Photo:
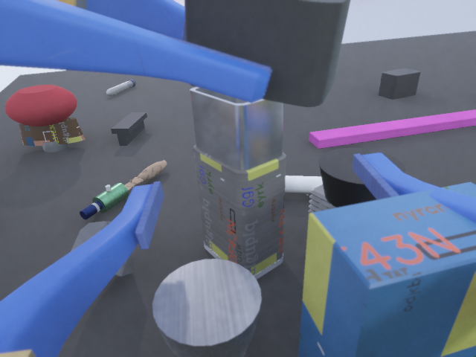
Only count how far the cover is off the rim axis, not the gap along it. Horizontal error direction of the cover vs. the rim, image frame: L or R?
R
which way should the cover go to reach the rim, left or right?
left
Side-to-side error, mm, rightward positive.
9 mm
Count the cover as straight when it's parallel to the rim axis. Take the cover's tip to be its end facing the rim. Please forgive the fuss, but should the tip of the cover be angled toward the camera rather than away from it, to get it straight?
Yes
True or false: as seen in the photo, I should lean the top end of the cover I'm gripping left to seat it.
True
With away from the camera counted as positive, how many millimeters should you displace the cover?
34 mm
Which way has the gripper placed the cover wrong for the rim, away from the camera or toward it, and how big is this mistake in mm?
Toward the camera, 34 mm.
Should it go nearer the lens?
No
